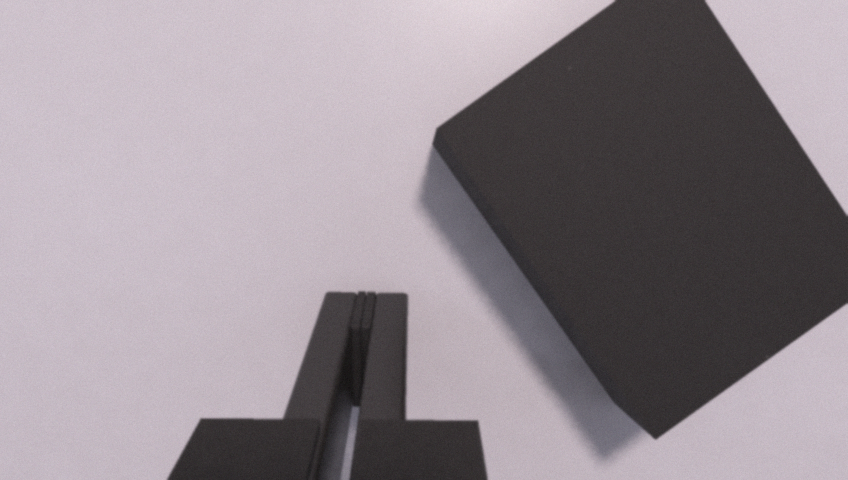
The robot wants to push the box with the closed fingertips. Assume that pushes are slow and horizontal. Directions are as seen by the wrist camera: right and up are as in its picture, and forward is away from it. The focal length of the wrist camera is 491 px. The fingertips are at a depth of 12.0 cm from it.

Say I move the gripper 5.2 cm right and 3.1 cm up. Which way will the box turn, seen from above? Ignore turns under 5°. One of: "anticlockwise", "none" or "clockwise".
clockwise
